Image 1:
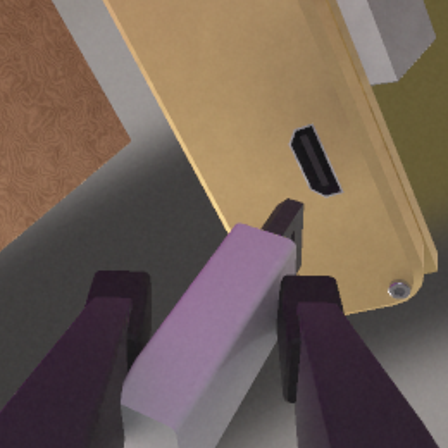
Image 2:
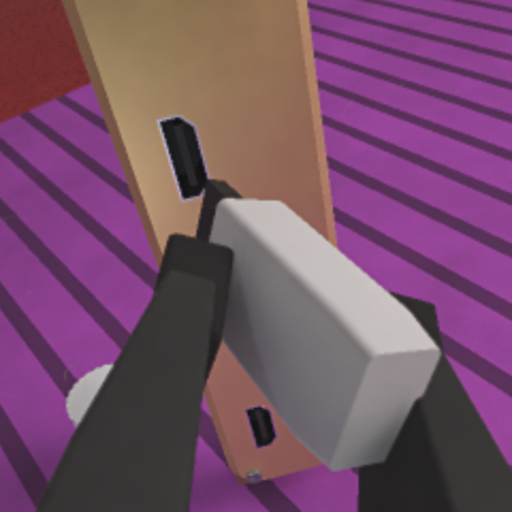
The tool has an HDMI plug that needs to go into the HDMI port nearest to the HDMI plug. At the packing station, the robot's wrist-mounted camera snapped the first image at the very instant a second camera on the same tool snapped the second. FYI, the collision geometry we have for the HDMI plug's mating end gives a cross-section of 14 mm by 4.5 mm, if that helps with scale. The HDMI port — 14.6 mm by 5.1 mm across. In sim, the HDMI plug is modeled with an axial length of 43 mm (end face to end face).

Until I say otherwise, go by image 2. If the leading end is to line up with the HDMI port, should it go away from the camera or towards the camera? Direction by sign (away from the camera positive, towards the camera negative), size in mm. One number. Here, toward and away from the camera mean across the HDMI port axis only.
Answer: 0.0
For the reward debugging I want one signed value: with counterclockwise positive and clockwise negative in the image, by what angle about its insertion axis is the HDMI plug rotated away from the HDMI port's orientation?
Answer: -27°
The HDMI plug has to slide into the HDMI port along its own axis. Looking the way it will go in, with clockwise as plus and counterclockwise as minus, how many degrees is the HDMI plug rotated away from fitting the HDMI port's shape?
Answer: +27°
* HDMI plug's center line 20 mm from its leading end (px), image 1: [233, 317]
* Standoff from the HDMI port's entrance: 21.6 mm
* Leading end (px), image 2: [210, 225]
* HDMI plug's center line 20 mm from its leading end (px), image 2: [276, 296]
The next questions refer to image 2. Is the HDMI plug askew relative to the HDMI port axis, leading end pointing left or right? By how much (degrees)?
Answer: 17° left
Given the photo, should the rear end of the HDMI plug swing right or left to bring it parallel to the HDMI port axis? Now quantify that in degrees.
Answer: 17° left
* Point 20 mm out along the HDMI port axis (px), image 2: [201, 222]
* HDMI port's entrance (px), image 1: [314, 163]
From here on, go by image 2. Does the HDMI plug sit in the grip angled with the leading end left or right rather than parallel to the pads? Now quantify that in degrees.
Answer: 27° left
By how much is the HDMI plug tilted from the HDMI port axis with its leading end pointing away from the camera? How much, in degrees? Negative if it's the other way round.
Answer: +1
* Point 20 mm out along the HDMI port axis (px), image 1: [298, 223]
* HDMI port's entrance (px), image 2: [186, 158]
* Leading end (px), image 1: [290, 230]
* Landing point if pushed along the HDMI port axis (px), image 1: [308, 164]
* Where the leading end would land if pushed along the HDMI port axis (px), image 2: [193, 156]
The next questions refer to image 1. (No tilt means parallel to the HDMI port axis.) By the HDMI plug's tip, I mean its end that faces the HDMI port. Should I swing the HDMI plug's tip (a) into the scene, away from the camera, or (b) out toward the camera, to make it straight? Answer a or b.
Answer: a
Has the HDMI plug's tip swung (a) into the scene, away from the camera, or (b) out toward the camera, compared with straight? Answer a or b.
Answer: b
